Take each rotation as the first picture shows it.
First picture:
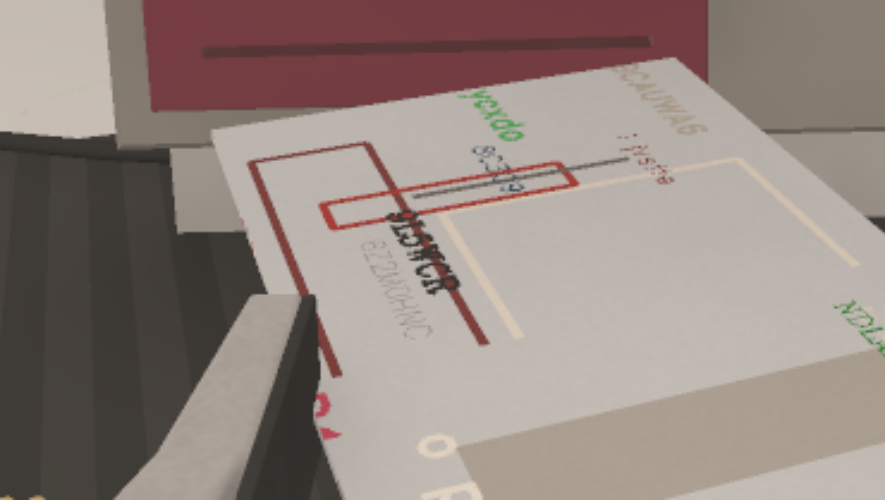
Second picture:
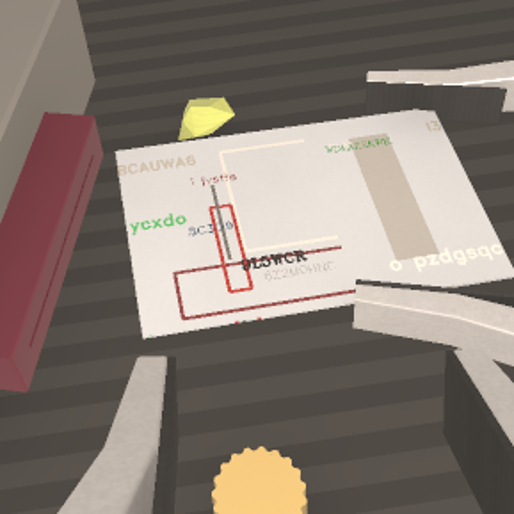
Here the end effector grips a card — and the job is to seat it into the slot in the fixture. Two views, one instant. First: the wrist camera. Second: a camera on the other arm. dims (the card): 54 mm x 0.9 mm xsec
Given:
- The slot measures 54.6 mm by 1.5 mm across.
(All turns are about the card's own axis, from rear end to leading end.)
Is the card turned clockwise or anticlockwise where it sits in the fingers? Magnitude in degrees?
1 degree clockwise
